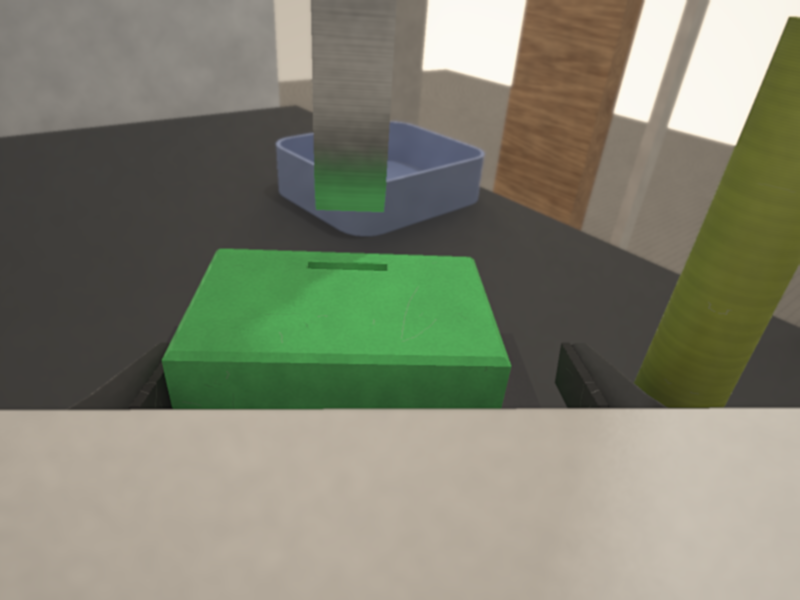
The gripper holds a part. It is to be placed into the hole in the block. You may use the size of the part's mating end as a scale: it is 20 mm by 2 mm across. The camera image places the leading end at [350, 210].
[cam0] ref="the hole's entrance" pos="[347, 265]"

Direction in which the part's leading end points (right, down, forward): [-0.07, 0.84, 0.54]
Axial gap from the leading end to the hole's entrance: 11.0 mm

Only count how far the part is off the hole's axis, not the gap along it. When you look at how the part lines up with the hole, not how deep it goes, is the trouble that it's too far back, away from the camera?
Yes

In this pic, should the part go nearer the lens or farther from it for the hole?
Nearer
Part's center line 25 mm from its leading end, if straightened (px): [351, 122]
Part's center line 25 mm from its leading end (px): [351, 122]

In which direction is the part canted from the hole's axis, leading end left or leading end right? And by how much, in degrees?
0 deg
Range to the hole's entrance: 14.9 cm
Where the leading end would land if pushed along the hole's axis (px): [349, 244]
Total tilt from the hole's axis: 0 deg
